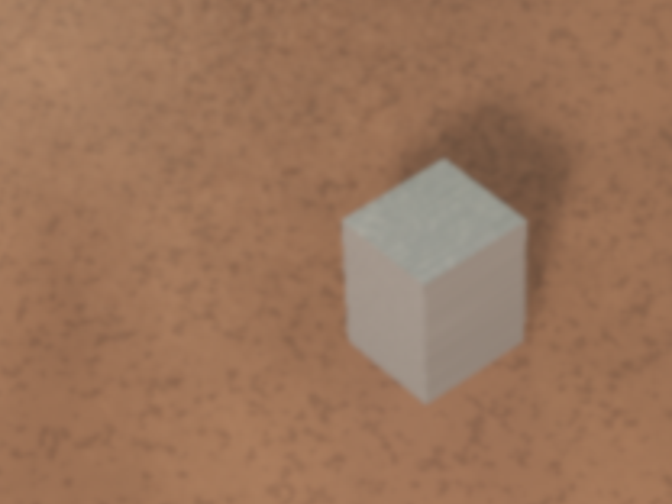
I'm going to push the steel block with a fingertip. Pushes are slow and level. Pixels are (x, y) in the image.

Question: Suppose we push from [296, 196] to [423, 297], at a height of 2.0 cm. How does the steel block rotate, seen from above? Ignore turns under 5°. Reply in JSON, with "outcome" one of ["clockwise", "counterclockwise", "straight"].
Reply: {"outcome": "counterclockwise"}
